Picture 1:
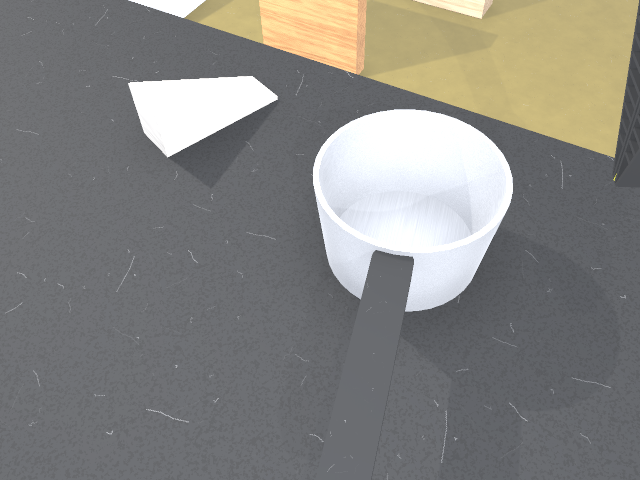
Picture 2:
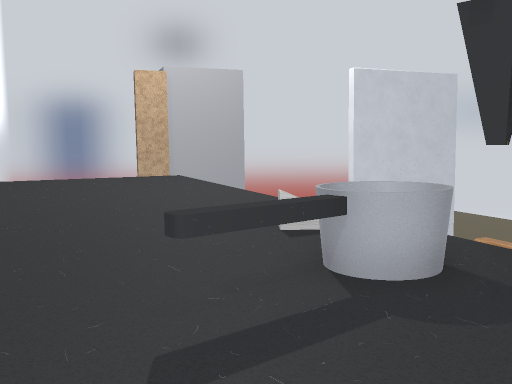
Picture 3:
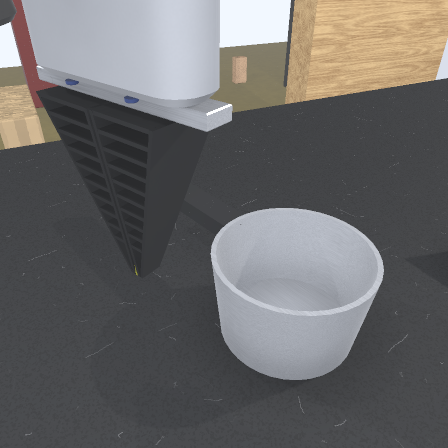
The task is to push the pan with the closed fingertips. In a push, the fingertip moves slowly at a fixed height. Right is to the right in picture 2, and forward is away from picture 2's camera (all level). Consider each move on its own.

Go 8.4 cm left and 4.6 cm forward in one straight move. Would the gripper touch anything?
No.

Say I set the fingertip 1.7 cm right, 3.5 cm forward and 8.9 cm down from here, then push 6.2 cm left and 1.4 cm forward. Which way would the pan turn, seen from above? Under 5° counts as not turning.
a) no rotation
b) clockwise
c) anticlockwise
b

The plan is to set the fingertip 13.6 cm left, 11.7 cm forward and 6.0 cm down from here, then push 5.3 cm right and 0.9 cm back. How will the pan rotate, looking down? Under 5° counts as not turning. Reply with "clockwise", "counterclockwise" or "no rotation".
clockwise

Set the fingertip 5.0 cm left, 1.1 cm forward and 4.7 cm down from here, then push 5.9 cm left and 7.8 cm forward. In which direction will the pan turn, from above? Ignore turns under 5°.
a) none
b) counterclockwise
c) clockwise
c

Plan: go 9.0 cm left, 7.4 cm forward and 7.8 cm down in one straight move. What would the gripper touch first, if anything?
The pan

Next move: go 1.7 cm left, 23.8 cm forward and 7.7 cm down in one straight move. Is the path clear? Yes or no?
No
